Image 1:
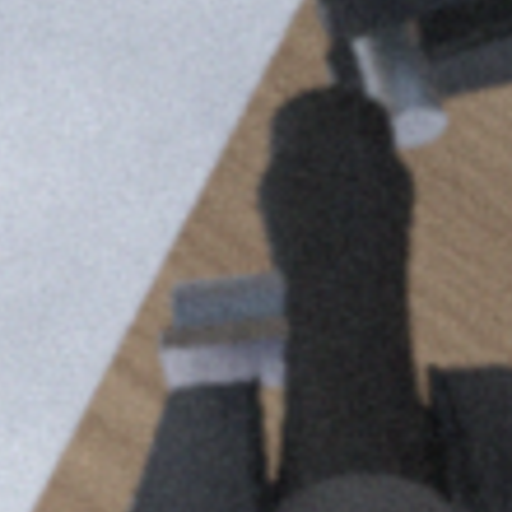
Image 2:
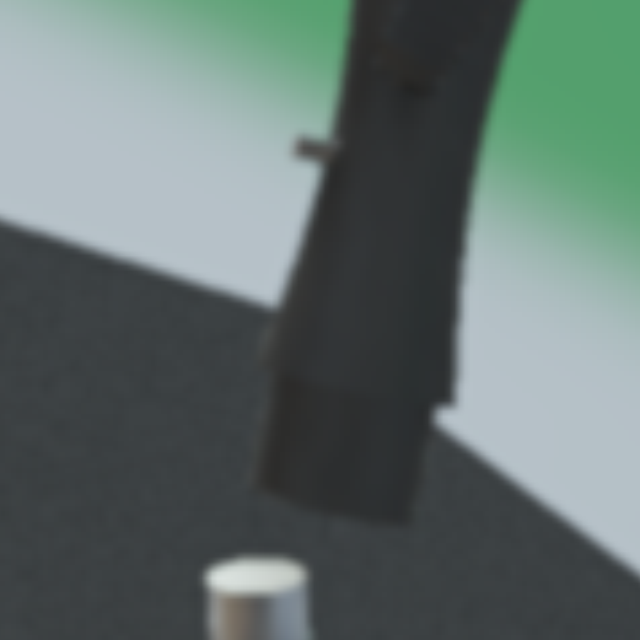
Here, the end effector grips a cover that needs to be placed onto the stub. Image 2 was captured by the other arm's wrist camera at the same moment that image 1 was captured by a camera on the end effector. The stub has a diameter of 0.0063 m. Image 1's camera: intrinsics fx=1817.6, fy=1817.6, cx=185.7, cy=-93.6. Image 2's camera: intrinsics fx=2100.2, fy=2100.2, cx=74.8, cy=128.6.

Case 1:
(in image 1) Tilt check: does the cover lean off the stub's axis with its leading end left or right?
Right

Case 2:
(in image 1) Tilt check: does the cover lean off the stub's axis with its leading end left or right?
Right

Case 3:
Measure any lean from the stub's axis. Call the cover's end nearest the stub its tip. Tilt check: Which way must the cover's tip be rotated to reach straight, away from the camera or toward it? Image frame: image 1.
The tip must be rotated 17° toward the camera.

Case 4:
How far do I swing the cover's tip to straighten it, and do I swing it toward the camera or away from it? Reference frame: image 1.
17°, toward the camera

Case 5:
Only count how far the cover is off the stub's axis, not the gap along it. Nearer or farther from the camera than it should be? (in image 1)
nearer

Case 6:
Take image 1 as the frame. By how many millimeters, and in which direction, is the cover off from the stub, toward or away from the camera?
6.5 mm toward the camera
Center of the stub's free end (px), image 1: [415, 127]
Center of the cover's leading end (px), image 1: [330, 131]
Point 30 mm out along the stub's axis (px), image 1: [506, 416]
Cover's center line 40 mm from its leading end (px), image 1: [359, 489]
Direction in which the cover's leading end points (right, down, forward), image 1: [0.01, -0.57, 0.82]
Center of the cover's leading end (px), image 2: [330, 506]
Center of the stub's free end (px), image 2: [256, 576]
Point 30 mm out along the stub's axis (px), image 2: [228, 122]
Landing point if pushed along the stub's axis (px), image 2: [331, 532]
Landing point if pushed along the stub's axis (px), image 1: [325, 114]

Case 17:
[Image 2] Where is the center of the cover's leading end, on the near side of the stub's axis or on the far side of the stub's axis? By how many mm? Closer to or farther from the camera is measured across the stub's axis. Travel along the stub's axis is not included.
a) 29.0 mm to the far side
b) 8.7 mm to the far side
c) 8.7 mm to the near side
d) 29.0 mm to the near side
b

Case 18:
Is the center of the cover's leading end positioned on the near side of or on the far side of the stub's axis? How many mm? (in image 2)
Far side, 8.7 mm

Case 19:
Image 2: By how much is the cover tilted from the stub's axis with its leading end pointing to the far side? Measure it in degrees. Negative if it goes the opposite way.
-10
